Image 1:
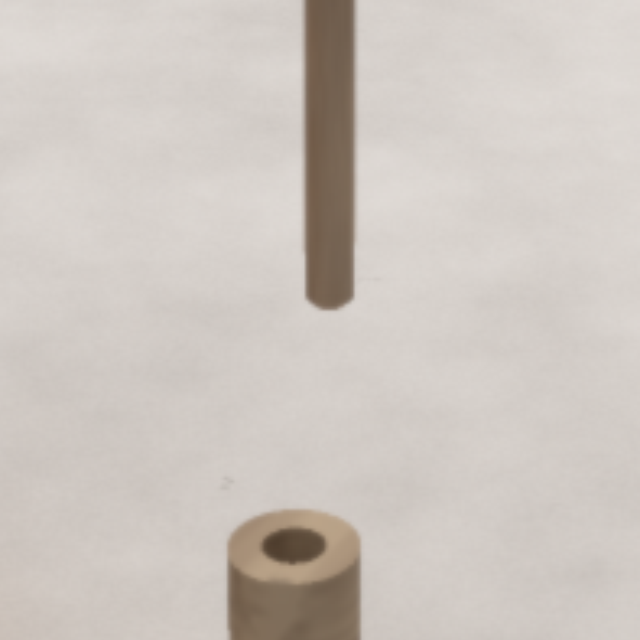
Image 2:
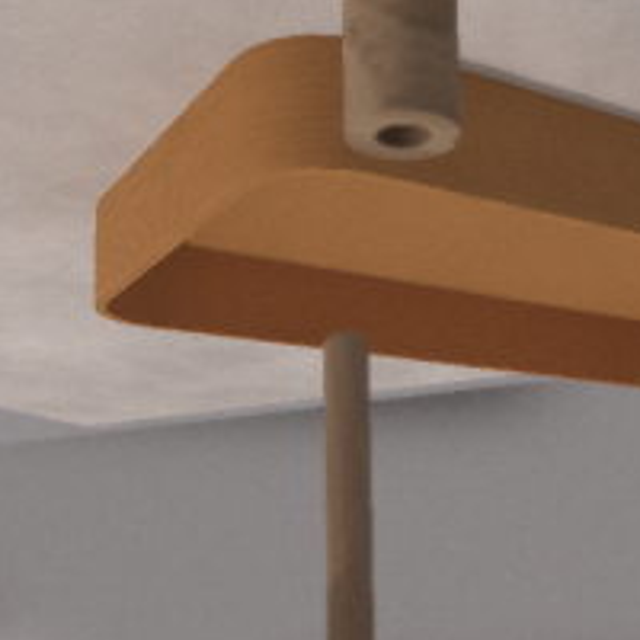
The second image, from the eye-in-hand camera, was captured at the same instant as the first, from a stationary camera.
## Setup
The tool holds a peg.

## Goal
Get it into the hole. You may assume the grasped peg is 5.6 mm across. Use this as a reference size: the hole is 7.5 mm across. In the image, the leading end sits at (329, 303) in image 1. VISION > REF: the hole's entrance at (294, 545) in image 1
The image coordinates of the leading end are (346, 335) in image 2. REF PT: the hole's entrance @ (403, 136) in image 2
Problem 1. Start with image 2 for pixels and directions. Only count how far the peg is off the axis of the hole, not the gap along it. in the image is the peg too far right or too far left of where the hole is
too far left
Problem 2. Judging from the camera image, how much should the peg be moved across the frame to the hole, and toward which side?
7.8 mm toward the right
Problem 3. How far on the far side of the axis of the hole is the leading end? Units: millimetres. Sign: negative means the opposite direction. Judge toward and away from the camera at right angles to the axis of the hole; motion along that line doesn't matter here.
-3.5
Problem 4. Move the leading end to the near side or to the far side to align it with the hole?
far side
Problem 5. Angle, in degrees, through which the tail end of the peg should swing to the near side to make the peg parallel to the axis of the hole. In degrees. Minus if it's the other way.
0
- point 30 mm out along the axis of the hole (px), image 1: (292, 317)
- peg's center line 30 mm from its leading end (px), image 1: (329, 59)
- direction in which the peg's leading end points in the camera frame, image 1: [-0.07, 0.90, 0.43]
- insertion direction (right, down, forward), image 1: [-0.07, 0.90, 0.43]
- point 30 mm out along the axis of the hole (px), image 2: (408, 359)
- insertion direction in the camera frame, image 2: [-0.03, -0.99, 0.16]
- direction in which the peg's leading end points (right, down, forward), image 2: [-0.03, -0.99, 0.16]
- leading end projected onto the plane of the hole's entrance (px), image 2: (342, 125)
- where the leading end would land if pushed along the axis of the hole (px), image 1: (329, 509)
